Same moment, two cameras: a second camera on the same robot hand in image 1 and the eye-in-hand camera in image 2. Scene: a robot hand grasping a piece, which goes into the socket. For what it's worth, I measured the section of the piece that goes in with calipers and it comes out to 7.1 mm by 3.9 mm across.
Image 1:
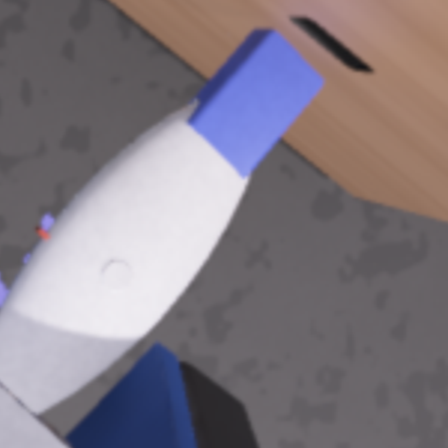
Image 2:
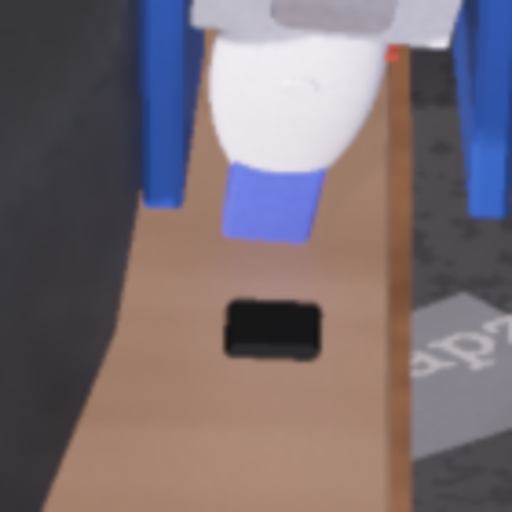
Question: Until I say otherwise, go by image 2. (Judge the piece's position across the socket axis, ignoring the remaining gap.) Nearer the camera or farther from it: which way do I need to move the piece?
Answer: Nearer the camera.

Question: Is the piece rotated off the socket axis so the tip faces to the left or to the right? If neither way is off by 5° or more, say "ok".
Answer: Left

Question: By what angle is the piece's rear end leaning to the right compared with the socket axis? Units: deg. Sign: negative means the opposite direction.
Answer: 6.3
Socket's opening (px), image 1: x=331, y=44
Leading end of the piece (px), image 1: x=290, y=54
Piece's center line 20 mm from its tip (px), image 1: x=143, y=227
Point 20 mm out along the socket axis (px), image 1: x=195, y=248
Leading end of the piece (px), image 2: x=266, y=217
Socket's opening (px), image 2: x=273, y=329
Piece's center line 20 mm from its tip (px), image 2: x=293, y=87
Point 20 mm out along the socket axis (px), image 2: x=270, y=204
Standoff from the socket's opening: 0.5 mm
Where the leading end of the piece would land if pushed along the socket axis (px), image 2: x=267, y=220
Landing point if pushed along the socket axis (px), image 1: x=293, y=49

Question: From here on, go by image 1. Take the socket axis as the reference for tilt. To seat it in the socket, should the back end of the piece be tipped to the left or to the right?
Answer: right

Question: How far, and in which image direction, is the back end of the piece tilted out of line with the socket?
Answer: 5.9° to the left
